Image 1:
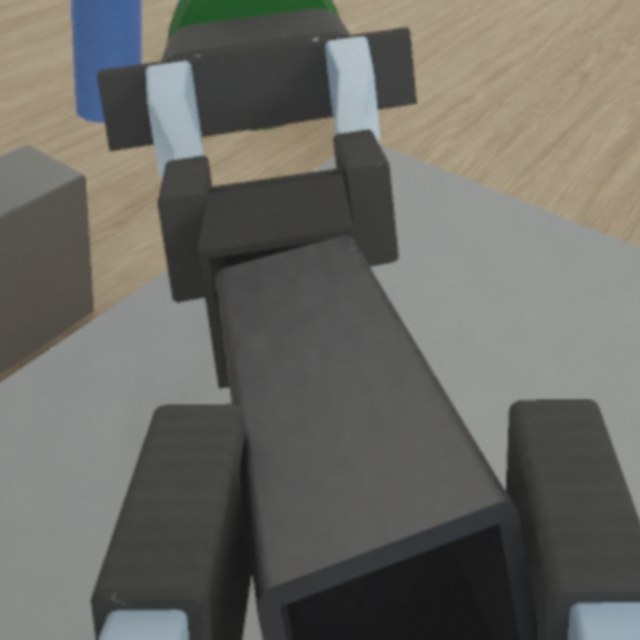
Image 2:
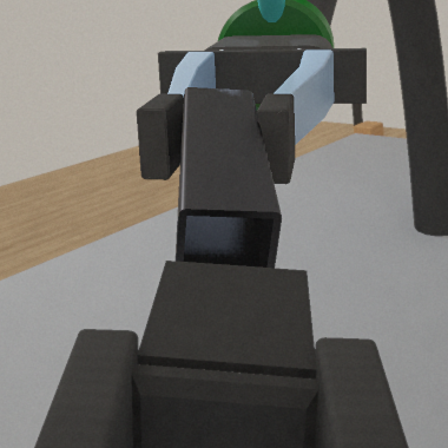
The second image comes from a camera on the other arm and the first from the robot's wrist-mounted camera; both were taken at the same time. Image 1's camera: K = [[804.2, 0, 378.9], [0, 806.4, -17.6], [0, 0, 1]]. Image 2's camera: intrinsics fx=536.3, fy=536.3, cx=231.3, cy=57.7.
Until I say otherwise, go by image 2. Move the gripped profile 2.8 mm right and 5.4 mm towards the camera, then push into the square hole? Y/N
No. That move goes the wrong way. Swing the gripped profile's rear end 8° right and 5° away from the camera, pivoting on its tip. Roll it 3° clockwise, as seen from its rear end. Shift the gripped profile 2.8 mm right and 5.4 mm away from the camera. Then push it straight in.
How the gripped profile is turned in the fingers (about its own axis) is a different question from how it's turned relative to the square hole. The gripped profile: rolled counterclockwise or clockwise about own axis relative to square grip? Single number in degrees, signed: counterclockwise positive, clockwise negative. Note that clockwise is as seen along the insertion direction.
10
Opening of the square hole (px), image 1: (285, 309)
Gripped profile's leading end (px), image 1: (298, 318)
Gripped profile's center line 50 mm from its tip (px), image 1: (388, 594)
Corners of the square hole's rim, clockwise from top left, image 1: (208, 258), (344, 237), (358, 358), (226, 380)
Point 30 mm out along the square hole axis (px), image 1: (287, 447)
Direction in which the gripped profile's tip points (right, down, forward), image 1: [-0.25, -0.05, 0.97]
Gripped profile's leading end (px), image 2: (226, 252)
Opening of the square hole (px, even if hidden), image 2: (233, 322)
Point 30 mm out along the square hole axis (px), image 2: (242, 227)
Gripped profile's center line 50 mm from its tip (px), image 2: (217, 130)
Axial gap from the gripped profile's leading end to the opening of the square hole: 12.2 mm
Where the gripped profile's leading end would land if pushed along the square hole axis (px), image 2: (221, 294)
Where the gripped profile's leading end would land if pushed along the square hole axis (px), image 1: (296, 274)
